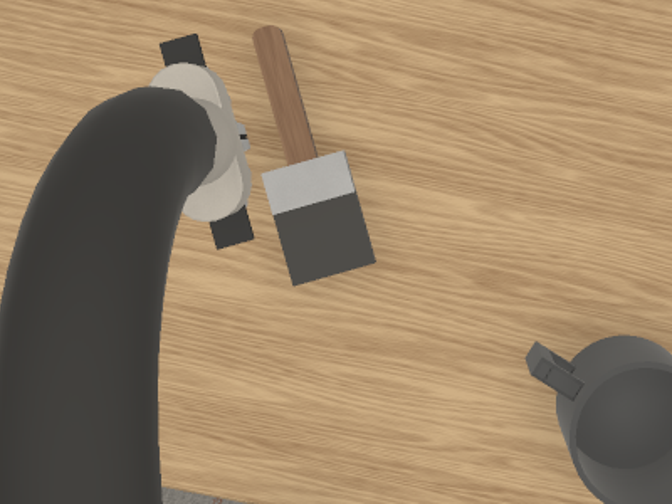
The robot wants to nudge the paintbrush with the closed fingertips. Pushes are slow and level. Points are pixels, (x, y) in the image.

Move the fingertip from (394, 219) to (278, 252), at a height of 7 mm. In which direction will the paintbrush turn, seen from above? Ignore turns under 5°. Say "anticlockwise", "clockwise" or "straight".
clockwise

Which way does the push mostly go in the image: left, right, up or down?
left
